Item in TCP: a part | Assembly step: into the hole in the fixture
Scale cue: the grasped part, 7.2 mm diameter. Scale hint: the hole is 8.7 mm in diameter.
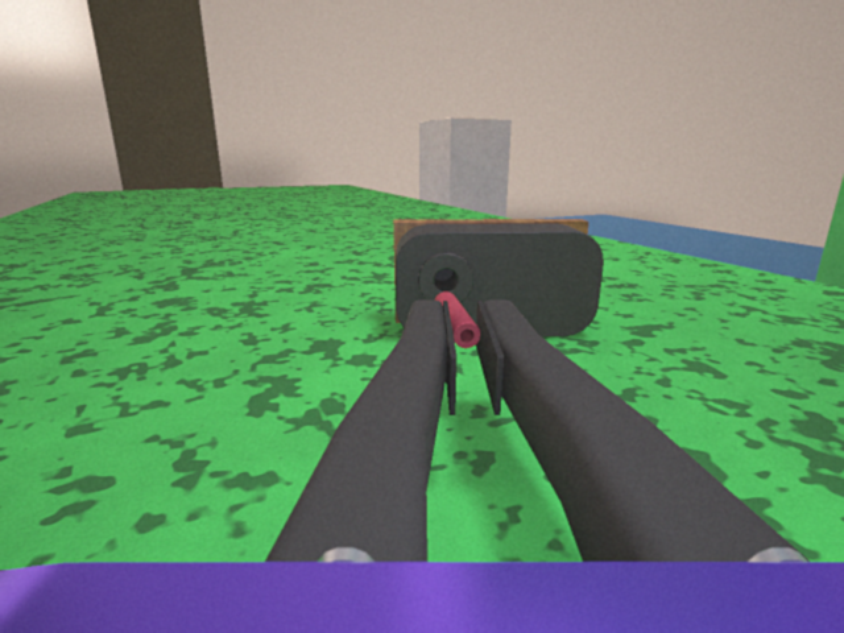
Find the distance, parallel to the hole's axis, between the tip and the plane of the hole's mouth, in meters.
0.0243 m

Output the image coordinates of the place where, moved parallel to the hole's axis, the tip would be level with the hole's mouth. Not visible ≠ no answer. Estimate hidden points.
(439, 283)

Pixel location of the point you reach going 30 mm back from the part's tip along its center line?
(467, 335)

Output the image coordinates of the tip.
(445, 302)

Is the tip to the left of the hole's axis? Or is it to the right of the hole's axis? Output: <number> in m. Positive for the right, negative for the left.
-0.0026

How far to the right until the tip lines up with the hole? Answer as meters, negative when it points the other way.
0.0026

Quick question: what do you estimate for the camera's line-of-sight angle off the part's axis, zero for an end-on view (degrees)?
19.8°

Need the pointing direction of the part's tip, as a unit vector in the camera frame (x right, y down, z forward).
[-0.14, -0.31, 0.94]

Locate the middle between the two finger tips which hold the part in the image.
(461, 323)

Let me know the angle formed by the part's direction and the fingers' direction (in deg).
8.2°

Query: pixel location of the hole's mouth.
(446, 280)

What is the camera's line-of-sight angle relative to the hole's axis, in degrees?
15.5°

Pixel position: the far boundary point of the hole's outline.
(449, 291)

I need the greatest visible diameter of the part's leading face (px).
23 px

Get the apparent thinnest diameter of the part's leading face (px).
21 px
